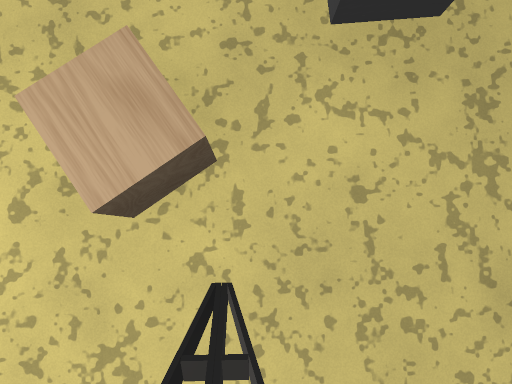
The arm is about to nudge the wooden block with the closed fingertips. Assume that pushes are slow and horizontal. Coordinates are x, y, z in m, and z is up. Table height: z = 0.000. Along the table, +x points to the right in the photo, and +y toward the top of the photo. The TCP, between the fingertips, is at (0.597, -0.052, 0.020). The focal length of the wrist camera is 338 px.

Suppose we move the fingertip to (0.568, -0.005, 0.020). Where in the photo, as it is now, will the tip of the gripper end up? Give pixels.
(145, 161)

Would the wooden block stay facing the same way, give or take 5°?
Yes

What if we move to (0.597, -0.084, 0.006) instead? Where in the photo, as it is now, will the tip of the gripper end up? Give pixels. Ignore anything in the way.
(225, 367)
